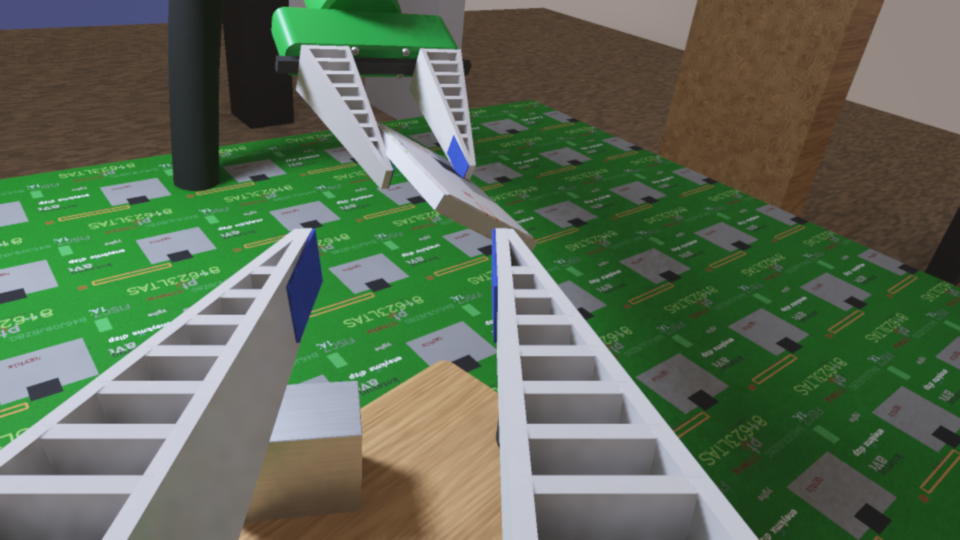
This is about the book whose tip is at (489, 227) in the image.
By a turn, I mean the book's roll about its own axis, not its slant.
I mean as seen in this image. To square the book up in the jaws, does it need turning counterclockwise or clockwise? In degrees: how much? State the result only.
28 deg counterclockwise
